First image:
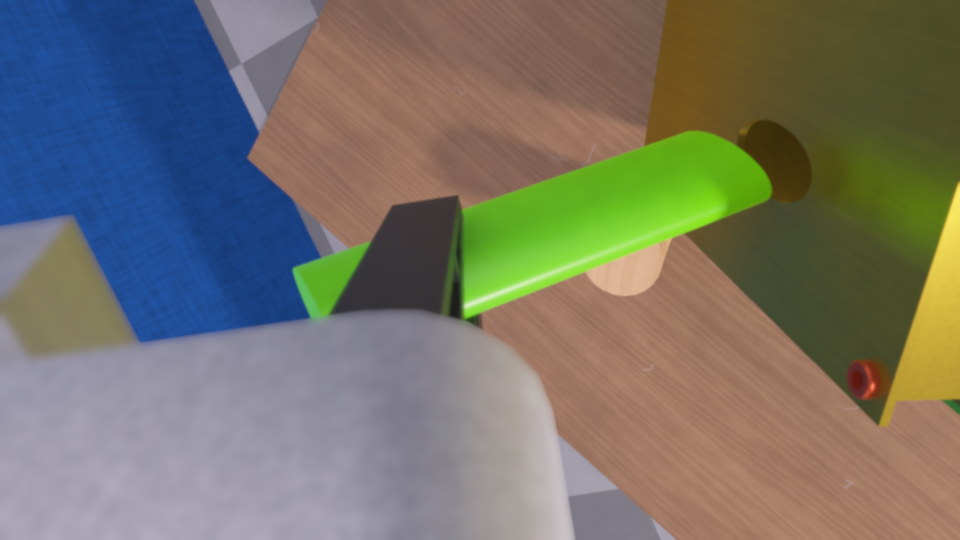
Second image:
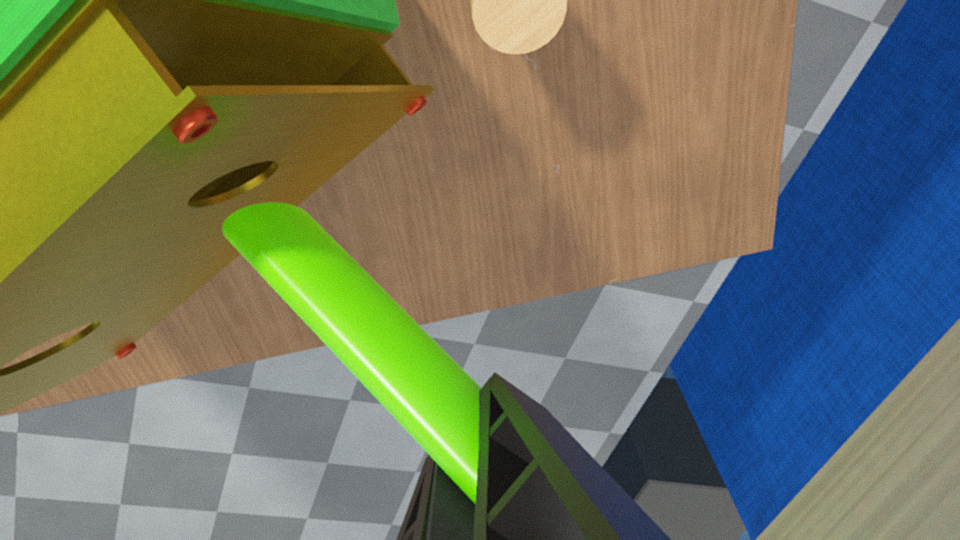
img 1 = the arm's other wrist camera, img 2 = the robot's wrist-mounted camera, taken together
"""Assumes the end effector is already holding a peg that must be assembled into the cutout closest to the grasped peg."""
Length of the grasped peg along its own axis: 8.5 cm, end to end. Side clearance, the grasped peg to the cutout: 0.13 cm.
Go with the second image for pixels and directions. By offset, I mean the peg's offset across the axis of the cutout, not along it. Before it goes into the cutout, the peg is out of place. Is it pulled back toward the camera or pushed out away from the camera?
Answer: Pulled back
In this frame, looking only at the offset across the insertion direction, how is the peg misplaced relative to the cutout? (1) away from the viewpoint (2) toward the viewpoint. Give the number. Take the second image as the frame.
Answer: 2
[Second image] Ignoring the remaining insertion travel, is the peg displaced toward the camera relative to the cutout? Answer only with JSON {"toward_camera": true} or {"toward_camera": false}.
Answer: {"toward_camera": true}
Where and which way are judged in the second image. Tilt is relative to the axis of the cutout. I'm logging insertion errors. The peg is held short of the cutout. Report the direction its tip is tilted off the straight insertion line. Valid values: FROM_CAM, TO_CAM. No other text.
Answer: FROM_CAM
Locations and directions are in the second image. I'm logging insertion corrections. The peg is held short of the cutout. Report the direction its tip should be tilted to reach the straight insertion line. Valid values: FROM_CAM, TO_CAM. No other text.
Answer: TO_CAM
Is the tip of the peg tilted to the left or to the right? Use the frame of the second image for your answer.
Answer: The tip is tilted to the left.
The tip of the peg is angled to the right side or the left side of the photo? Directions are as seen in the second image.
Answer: It is angled to the left side.
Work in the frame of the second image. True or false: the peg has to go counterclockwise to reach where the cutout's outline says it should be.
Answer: True.
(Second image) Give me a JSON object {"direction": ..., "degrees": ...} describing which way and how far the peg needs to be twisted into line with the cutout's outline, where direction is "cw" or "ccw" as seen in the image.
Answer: {"direction": "ccw", "degrees": 4.4}
